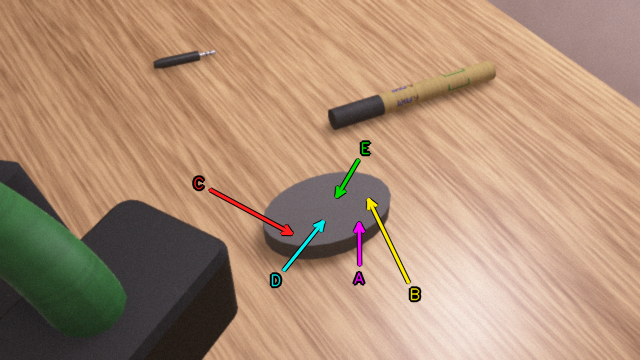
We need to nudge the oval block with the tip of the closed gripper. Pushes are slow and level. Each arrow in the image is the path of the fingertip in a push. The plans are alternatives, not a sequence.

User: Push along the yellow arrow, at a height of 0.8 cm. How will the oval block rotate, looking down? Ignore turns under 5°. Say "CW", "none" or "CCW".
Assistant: CCW

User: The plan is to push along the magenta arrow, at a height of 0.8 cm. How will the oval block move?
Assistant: It slides, and turns counterclockwise by about 30° (seen from above).
